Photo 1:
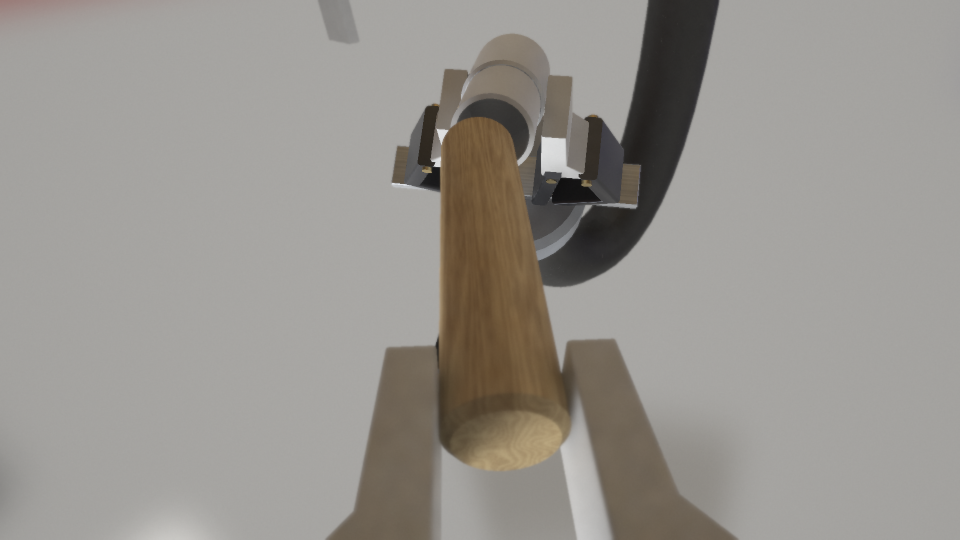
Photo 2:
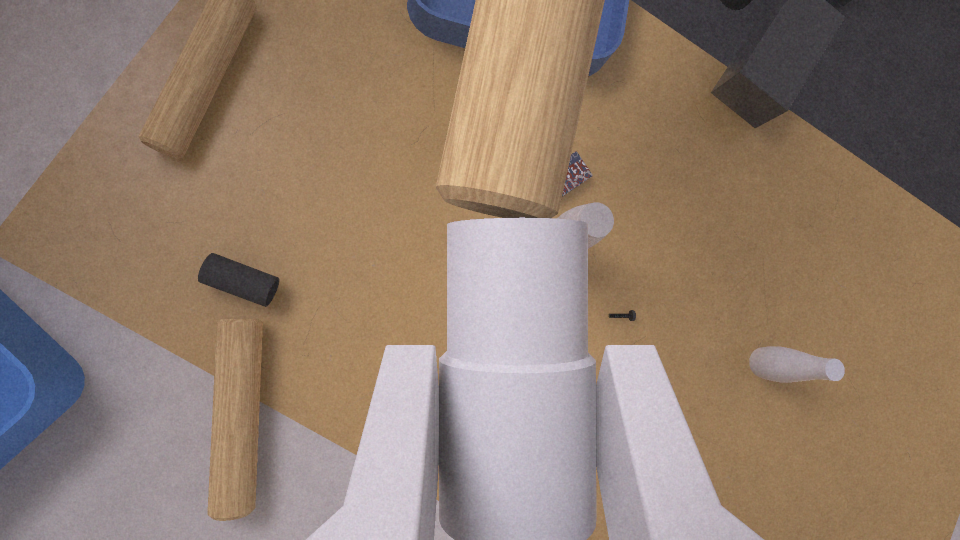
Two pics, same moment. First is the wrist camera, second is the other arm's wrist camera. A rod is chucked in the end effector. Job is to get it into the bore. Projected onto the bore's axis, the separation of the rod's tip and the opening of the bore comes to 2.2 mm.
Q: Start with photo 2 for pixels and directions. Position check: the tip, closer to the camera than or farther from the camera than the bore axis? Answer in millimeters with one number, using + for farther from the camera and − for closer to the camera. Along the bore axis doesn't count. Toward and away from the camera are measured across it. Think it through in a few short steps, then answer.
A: Photo 2: tip at [494, 211], bore at [516, 225]
Photo 1: tip at [477, 148], bore at [492, 135]
Let g be the gap along the axis, d the offset away from photo 2's camera, and s the offset to the right in photo 2
s ≈ -4.2 mm
In photo 2 it looks 2.6 mm out along the axis: 1.0 g - 0.09 d = 2.6
In photo 1 it looks 5.4 mm out along the axis: 0.45 g - 0.87 d - 0.2 s = 5.4
Solving: g = 2.2 mm, d = -4.1 mm
Answer: -4.1

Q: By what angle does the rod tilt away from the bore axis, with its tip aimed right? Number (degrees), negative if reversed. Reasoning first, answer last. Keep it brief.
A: Tip at [494, 211]
30 mm back along its center line: [528, 53]
If it were straight, that would be at [494, 51]
The difference has a component of 34.1 px right
At about 5.37 px/mm, that's 34.1 / 5.37 = 6.4 mm
Its back end leans asin(6.4 / 30) = 12° that way, so its tip points left
Answer: -12

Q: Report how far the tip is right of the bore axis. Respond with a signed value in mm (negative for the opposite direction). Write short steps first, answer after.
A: Tip at [494, 211], bore at [516, 225]
Gap along the axis ≈ 2.2 mm
Pushed straight in, it lands at [494, 223]
Its miss has a component of 22.1 px left
Scale that way ≈ 5.25 px/mm
Offset = 22.1 / 5.25 = 4.2 mm
Answer: -4.2

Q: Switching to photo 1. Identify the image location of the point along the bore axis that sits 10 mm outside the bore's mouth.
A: [487, 149]

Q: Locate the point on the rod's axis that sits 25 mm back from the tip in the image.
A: [481, 191]

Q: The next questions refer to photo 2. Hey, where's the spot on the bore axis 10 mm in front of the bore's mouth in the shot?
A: [516, 173]

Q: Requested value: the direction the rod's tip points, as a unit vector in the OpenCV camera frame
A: [-0.21, 0.98, 0.02]

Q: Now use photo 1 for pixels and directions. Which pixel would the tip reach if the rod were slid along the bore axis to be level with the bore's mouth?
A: [478, 145]

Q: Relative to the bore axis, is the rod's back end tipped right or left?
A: Right

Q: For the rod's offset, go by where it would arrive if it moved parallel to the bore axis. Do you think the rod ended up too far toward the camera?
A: No
